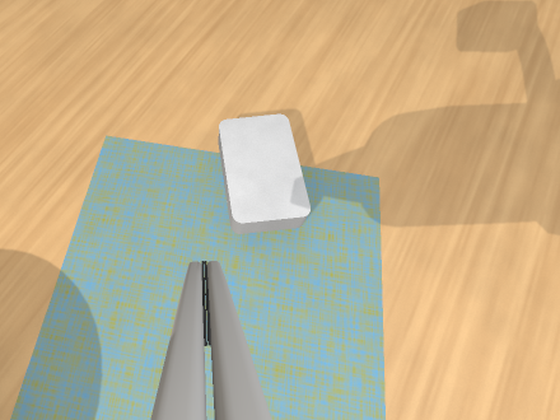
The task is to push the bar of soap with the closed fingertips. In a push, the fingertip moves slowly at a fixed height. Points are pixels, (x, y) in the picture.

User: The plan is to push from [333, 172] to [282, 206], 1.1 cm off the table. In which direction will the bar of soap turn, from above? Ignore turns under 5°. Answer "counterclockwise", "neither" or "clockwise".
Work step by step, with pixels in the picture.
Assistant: In the picture, it goes mostly left.
The center of mass is at [260, 172].
The push's line passes below the center of mass.
Pushing left, below the center of mass, turns it clockwise.
Answer: clockwise
